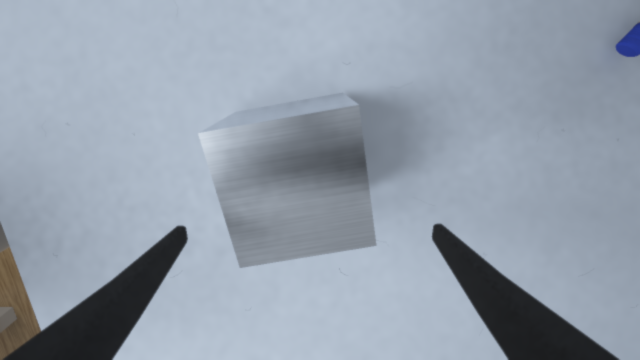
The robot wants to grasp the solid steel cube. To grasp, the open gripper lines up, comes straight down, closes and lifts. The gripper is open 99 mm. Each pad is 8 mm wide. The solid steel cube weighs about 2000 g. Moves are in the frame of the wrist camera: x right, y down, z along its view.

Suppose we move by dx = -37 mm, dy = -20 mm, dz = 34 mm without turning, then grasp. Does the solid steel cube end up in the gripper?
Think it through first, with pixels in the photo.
Open fingertips: [143, 182] and [337, 181]
Their height above the table: 33 mm
Way in: a finger hits the solid steel cube at [343, 211].
Answer: No.

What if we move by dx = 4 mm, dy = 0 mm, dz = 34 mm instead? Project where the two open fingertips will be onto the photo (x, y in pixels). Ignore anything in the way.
[224, 221] and [416, 220]

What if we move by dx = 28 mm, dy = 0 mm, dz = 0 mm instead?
[258, 233] and [502, 231]
